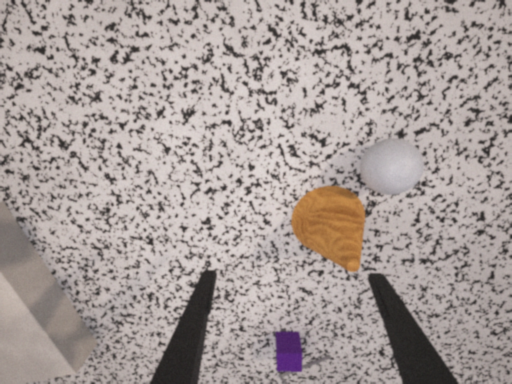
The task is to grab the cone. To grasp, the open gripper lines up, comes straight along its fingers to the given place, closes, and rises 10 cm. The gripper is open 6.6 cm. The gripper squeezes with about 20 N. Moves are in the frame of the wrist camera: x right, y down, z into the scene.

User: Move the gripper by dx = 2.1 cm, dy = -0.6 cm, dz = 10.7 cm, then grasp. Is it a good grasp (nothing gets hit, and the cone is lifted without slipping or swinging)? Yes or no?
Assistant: No

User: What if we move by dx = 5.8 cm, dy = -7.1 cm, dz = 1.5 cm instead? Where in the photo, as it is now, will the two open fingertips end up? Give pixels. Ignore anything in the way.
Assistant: (336, 120) and (471, 120)

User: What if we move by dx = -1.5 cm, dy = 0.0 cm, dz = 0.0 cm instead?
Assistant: (182, 272) and (333, 275)

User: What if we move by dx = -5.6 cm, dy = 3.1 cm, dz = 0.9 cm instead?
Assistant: (102, 331) and (239, 335)

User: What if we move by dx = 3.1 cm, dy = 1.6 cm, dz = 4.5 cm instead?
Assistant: (278, 274) and (385, 276)
